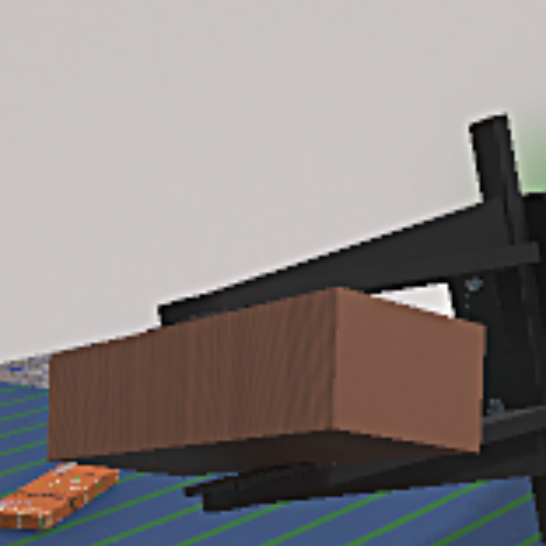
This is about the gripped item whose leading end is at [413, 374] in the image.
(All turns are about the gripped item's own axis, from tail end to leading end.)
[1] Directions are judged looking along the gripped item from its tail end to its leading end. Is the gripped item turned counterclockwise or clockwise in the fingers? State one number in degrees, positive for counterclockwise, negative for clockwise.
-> 17.1
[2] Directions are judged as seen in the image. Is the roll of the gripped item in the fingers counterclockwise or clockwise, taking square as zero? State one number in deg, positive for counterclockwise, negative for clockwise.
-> -17.1
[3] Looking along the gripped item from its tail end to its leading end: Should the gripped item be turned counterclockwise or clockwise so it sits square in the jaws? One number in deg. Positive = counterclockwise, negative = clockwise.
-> -17.1
